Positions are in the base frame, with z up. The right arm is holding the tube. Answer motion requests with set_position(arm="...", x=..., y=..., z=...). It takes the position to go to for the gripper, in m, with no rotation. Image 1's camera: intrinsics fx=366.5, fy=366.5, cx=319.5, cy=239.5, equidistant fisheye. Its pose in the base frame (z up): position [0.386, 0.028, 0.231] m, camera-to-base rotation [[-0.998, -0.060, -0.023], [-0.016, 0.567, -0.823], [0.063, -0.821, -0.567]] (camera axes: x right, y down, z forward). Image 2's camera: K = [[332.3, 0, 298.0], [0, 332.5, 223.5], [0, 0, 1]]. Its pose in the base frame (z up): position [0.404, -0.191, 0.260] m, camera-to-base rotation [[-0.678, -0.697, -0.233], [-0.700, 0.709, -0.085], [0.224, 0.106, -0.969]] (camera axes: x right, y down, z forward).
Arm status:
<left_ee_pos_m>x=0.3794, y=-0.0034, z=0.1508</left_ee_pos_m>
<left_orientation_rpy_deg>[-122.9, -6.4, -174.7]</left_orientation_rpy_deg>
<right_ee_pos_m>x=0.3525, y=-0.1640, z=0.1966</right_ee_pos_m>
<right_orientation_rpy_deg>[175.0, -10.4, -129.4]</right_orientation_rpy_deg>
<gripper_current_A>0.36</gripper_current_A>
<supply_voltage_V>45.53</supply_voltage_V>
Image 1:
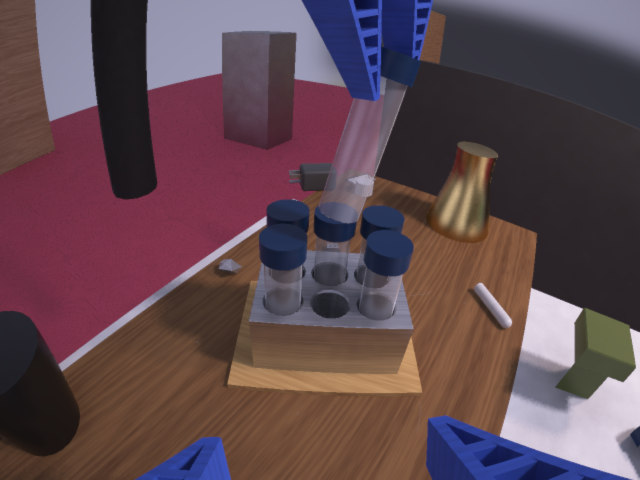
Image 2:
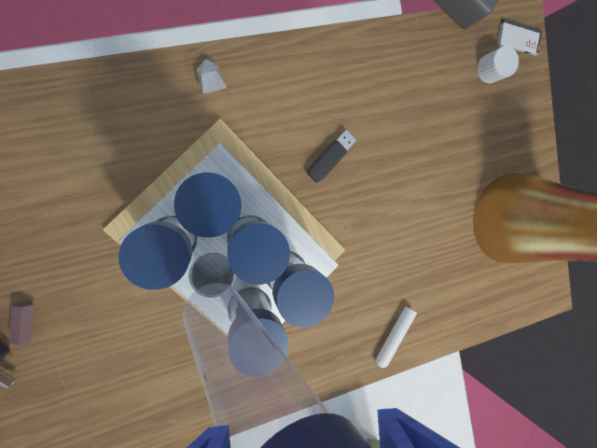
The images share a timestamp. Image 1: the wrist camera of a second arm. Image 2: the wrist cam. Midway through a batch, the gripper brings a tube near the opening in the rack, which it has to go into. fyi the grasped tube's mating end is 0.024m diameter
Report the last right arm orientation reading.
[175.0, -10.4, -129.4]

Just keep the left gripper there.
set_position(arm="left", x=0.3794, y=-0.0034, z=0.1508)
